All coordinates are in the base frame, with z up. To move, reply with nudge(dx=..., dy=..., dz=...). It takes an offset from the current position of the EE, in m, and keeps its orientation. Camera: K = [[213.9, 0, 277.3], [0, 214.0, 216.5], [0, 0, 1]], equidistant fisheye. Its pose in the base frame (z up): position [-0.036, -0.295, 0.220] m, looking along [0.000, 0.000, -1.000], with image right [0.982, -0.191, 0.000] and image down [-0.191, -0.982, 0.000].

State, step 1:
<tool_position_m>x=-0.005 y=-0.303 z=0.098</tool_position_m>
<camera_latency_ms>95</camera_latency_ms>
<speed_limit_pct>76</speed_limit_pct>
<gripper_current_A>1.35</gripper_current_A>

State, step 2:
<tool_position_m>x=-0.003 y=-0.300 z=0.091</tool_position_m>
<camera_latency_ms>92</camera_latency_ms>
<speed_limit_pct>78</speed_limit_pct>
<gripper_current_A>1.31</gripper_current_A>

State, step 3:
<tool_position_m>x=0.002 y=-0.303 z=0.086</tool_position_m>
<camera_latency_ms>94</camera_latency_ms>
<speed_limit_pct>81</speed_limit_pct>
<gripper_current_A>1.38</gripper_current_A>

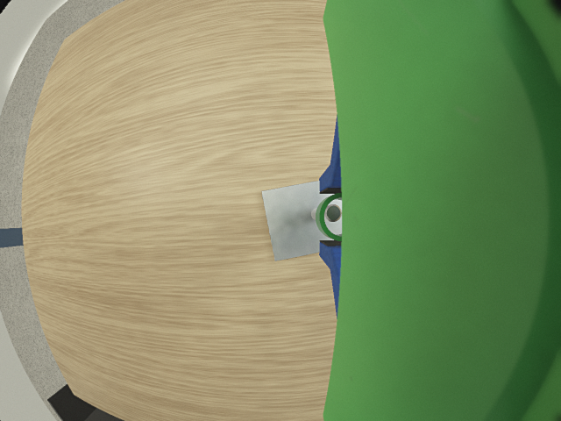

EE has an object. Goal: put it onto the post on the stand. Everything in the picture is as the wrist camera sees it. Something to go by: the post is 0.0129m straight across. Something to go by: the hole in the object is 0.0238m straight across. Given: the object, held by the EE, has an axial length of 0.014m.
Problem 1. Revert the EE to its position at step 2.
nudge(dx=-0.005, dy=0.003, dz=0.005)
